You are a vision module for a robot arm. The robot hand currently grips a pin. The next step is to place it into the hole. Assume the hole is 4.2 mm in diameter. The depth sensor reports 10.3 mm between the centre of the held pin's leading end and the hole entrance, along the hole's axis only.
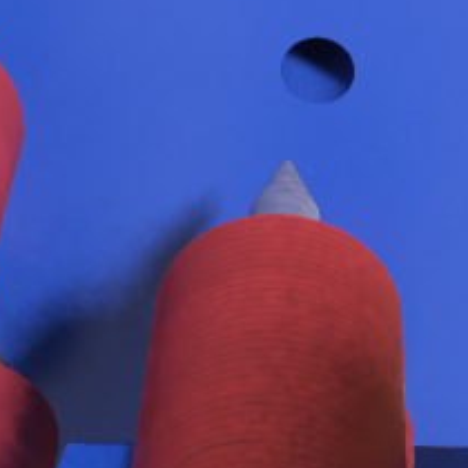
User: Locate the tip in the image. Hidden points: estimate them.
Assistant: (286, 164)
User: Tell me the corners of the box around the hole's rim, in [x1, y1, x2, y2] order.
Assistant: [280, 37, 354, 103]
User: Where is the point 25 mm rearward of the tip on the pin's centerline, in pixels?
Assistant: (271, 458)
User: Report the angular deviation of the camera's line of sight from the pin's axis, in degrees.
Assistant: 30°
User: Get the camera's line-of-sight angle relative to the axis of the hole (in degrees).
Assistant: 28°
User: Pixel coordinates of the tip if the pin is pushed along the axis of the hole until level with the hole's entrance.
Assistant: (293, 70)
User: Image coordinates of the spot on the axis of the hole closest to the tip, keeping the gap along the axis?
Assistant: (312, 165)
